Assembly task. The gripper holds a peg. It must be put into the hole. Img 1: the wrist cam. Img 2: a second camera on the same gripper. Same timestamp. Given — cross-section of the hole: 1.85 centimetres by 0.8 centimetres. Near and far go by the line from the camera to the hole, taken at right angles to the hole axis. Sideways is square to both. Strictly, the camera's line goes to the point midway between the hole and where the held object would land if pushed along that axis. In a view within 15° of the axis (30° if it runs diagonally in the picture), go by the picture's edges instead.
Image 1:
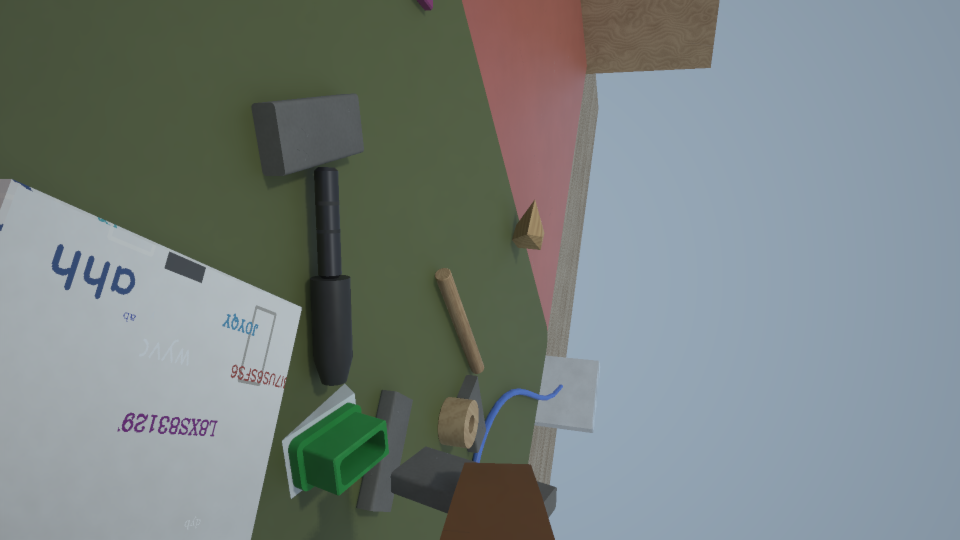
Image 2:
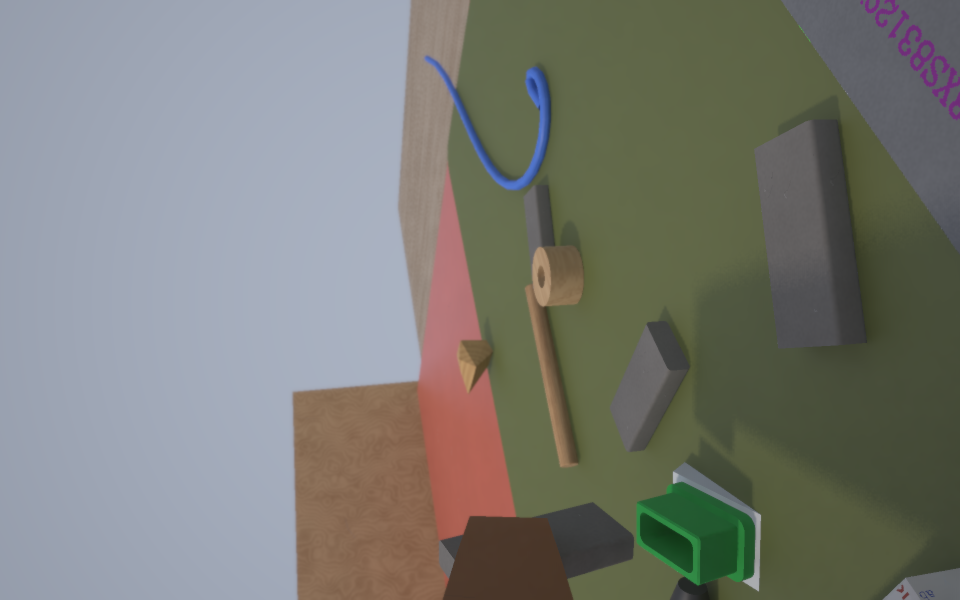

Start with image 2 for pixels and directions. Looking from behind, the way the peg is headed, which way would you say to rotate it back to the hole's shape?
Counterclockwise.

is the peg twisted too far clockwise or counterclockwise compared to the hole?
clockwise

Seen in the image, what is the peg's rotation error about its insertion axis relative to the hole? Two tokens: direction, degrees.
clockwise 5

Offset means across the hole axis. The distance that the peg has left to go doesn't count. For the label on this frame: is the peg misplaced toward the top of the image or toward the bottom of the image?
Top

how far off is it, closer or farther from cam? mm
farther, 2.5 mm

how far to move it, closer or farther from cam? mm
closer, 2.5 mm

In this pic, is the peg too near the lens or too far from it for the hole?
Too far
